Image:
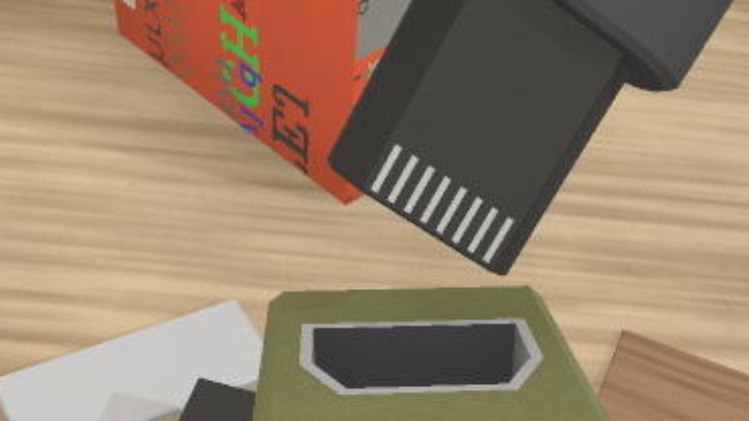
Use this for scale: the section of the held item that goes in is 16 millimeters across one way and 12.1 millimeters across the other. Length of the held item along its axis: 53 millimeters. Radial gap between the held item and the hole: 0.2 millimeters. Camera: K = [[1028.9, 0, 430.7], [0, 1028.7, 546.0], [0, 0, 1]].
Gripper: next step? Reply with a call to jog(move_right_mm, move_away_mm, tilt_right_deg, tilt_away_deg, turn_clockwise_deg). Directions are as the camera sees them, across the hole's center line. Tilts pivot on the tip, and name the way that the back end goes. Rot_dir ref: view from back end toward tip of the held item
jog(0.2, -7.5, -31, -11, 0)
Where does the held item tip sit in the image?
(417, 222)
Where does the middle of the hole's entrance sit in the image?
(420, 354)
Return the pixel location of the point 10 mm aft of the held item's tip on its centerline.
(486, 103)
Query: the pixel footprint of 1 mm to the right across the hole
13.2
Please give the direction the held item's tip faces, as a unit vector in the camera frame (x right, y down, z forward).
[-0.52, 0.80, 0.29]
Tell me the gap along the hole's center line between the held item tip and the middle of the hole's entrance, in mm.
8
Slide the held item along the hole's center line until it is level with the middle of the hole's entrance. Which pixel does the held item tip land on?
(417, 320)
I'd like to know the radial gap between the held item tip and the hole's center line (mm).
8
